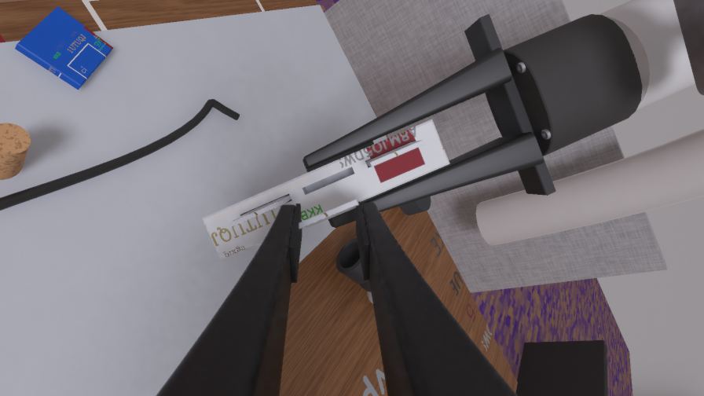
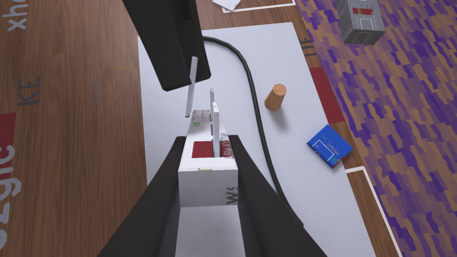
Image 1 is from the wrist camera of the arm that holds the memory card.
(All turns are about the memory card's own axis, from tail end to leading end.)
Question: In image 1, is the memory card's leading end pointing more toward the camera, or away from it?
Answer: Away

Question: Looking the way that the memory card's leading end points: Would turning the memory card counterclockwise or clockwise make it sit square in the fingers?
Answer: Clockwise

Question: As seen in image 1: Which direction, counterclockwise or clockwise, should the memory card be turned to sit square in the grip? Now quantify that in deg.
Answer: Clockwise, 21°

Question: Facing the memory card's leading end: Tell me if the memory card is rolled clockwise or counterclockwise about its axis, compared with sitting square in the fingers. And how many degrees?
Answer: Clockwise, 21°
